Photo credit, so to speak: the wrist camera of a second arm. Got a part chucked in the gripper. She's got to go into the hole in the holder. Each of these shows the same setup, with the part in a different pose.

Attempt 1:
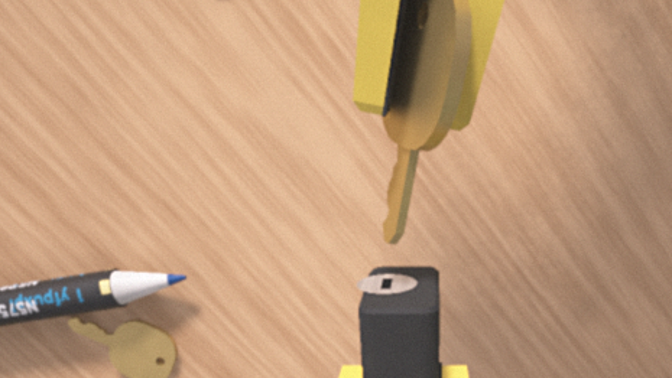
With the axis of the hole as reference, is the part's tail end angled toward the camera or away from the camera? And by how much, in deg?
toward, 1°
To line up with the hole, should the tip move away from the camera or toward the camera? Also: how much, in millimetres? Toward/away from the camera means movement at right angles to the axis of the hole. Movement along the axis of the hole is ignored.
away, 1.4 mm
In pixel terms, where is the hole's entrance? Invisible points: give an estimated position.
(386, 283)
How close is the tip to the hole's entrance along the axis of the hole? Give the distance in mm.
9.3 mm

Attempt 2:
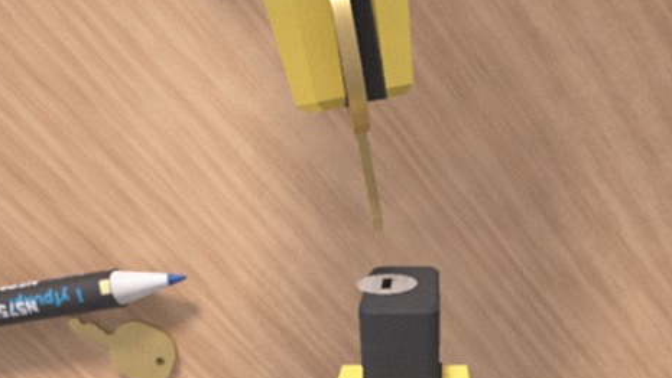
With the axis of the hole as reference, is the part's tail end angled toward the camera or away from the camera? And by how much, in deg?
away, 2°
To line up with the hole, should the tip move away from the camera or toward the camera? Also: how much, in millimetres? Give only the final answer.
away, 1.1 mm
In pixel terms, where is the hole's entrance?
(386, 283)
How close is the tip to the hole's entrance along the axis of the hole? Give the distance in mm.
11.9 mm

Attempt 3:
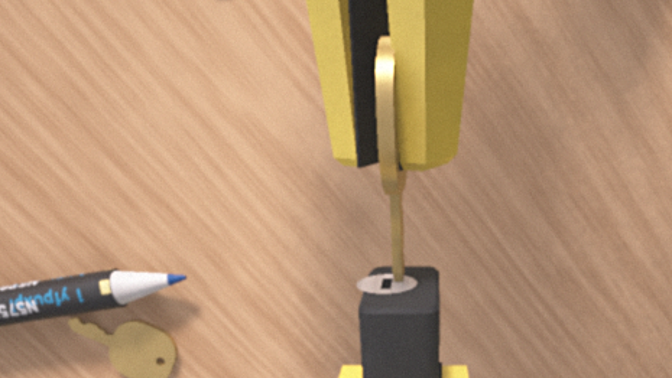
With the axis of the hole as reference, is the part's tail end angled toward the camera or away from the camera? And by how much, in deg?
toward, 1°
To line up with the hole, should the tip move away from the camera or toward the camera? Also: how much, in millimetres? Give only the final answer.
toward, 1.5 mm
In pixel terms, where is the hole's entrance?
(386, 283)
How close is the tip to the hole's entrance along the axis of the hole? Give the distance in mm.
0.2 mm

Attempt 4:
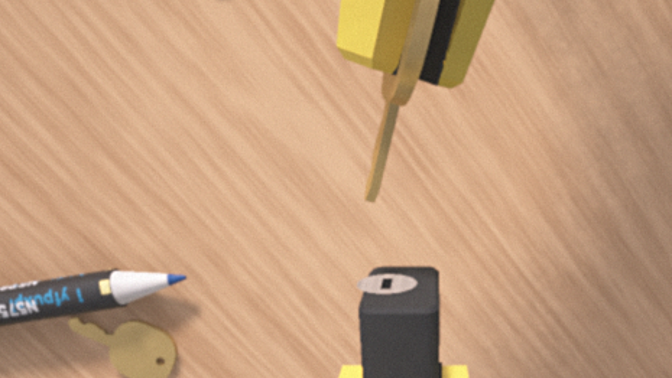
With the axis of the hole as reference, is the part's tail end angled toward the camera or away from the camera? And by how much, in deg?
toward, 2°
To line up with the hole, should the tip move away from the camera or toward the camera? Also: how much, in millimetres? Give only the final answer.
toward, 1.7 mm
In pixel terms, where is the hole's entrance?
(386, 283)
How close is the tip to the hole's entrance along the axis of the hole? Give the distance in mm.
17.3 mm

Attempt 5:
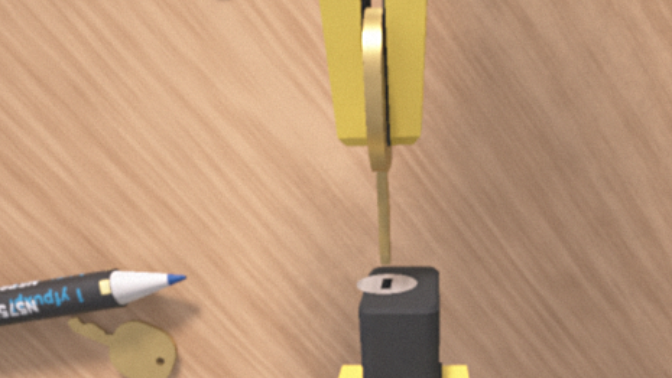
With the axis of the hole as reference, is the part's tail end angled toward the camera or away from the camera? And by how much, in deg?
0°
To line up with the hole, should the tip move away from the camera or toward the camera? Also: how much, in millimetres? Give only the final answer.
0.0 mm
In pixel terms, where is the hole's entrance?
(386, 283)
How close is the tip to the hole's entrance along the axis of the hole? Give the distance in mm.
4.6 mm

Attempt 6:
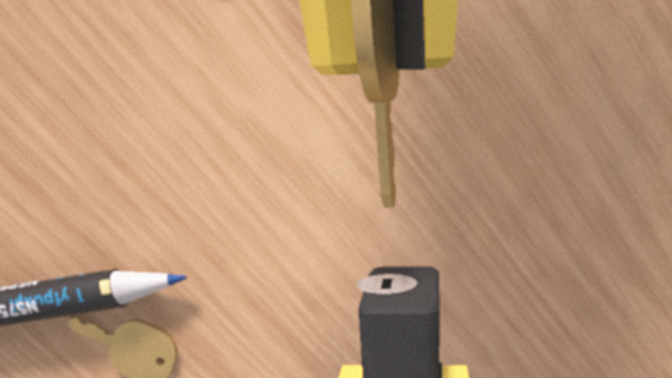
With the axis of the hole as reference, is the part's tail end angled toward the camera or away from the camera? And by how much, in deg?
0°
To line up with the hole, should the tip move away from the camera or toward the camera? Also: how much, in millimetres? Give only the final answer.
away, 3.7 mm
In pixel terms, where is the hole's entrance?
(386, 283)
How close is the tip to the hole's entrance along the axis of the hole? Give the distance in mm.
17.1 mm
